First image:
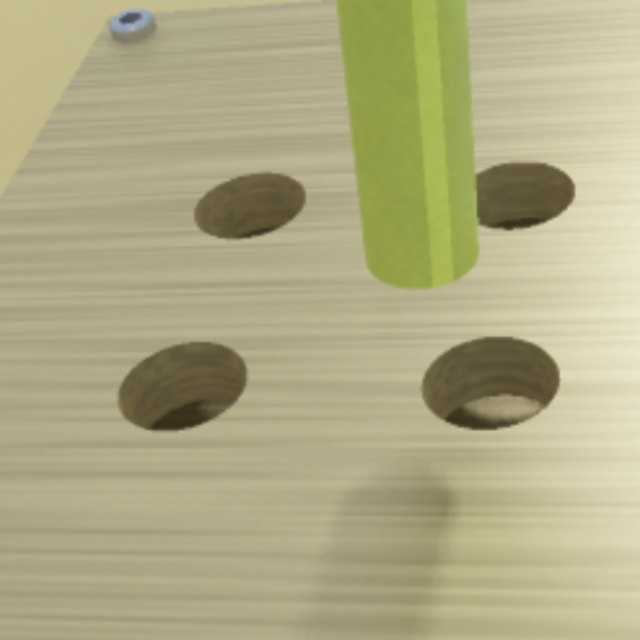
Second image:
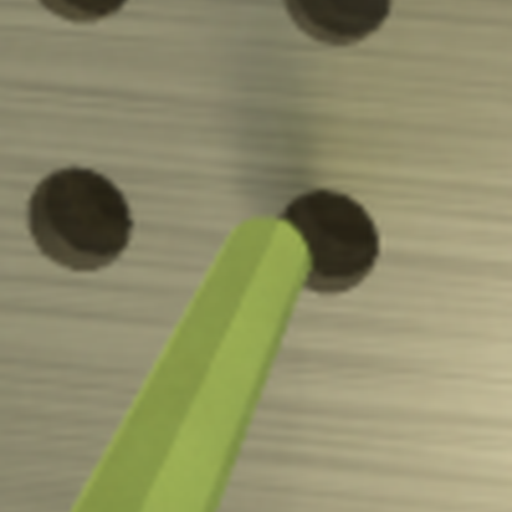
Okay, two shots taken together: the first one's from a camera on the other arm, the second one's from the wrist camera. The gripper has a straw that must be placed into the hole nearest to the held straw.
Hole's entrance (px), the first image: (490, 381)
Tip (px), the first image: (421, 254)
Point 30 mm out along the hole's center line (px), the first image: (450, 92)
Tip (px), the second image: (265, 259)
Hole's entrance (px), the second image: (325, 242)
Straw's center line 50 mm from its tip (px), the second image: (196, 406)
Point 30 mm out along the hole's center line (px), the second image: (279, 315)
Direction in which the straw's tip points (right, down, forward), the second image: [0.01, -0.33, 0.94]
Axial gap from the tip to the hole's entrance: 13.8 mm
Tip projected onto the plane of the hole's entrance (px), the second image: (287, 229)
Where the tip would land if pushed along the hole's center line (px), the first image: (441, 373)
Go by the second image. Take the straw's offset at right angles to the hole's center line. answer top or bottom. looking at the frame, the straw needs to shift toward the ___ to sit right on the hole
bottom
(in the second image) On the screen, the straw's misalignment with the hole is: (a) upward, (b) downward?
(a) upward
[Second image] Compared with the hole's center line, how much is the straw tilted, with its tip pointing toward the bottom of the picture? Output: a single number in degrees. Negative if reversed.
0
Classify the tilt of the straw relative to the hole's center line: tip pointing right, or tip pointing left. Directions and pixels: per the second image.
Left
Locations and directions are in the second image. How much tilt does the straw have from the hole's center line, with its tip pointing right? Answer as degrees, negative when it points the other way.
-4
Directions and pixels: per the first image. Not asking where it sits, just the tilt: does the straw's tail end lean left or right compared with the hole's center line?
Right
